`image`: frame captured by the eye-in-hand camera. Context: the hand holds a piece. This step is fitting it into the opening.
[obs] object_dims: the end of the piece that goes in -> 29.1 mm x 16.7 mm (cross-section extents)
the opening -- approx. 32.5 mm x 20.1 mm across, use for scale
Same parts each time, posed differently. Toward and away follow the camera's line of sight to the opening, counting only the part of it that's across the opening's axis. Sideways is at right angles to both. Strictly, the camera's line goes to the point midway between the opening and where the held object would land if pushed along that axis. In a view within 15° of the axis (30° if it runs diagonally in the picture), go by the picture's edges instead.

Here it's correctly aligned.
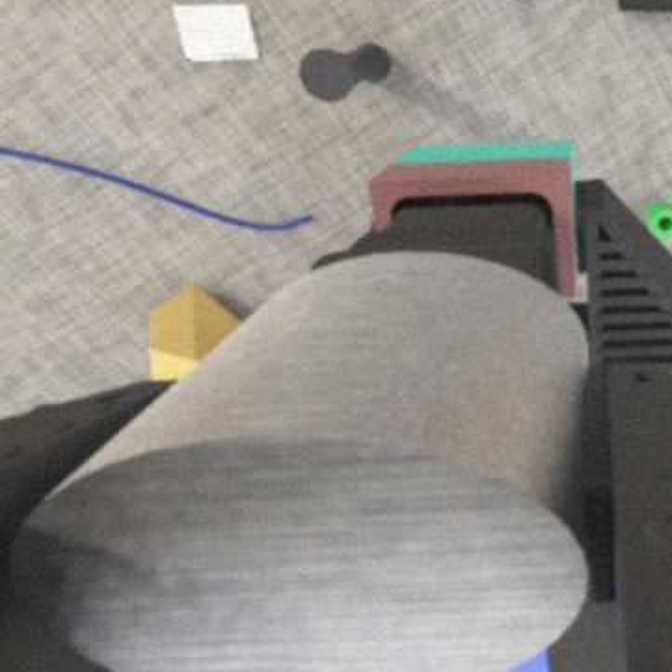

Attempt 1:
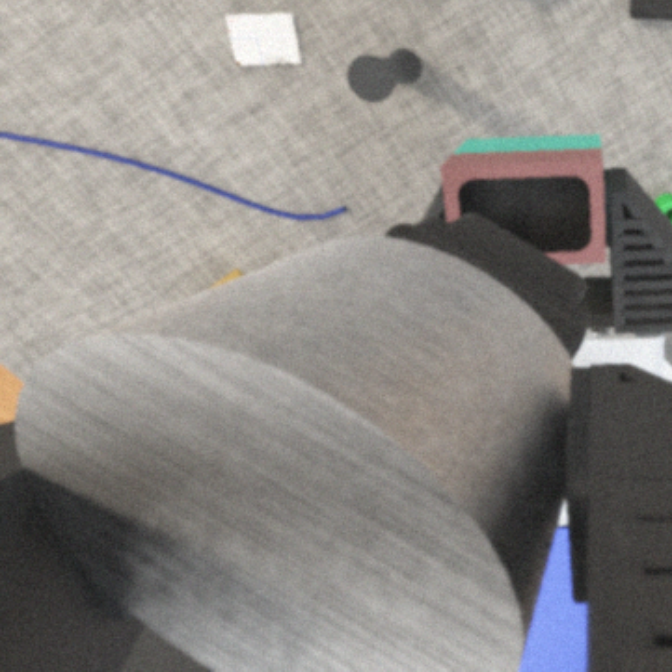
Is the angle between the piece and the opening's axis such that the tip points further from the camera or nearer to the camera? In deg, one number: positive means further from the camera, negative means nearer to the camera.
6
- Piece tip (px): (512, 276)
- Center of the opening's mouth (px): (525, 216)

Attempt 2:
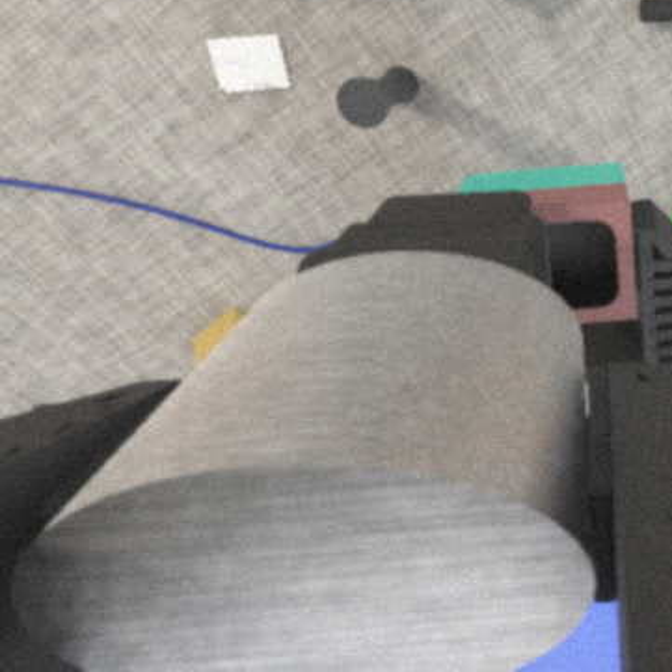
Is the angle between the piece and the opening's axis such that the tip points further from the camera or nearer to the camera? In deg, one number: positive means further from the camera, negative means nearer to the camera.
-2
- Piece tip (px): (462, 230)
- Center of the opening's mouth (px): (540, 269)

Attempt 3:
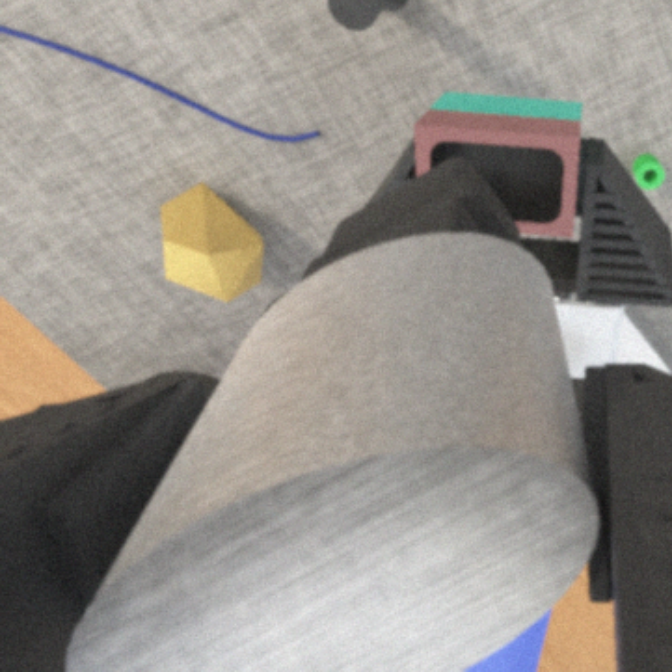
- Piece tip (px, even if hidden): (422, 220)
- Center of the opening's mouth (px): (497, 183)

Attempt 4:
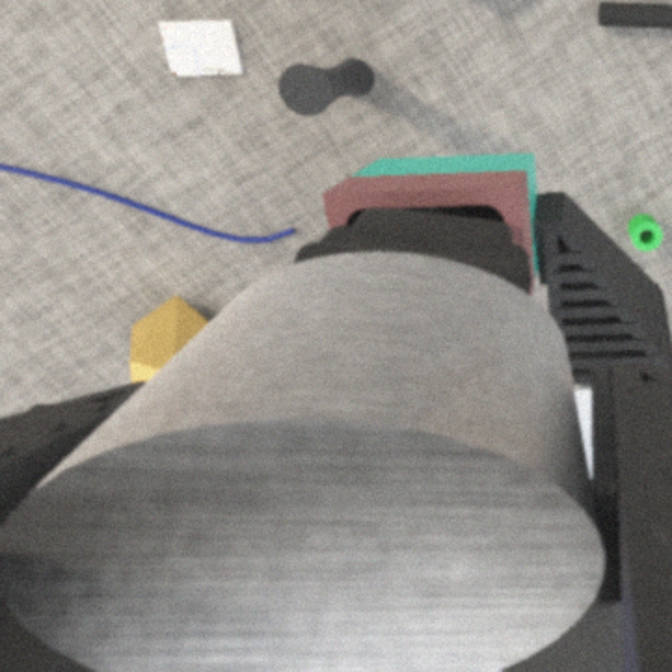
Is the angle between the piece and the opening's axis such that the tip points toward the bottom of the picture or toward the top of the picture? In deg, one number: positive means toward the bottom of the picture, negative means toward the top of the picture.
0
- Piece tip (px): (436, 251)
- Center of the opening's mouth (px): (429, 253)

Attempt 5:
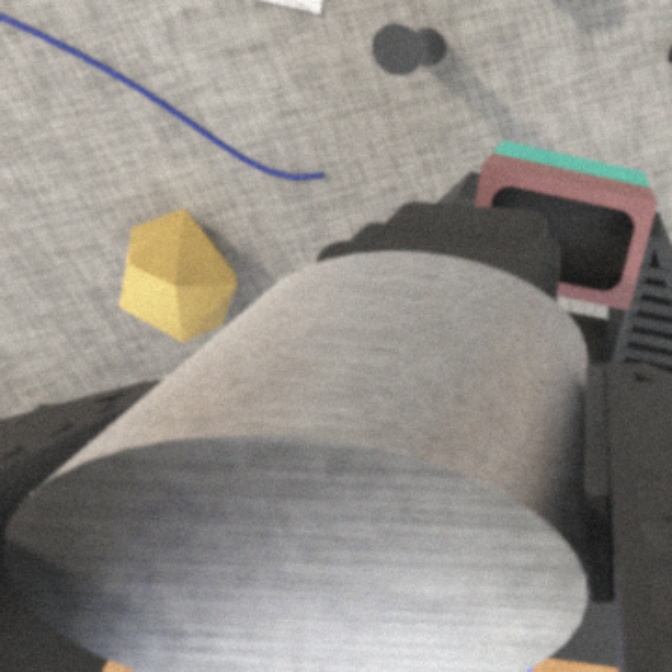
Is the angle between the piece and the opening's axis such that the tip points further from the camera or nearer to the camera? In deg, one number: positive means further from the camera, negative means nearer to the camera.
-3
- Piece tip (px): (474, 243)
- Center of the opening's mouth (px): (558, 240)
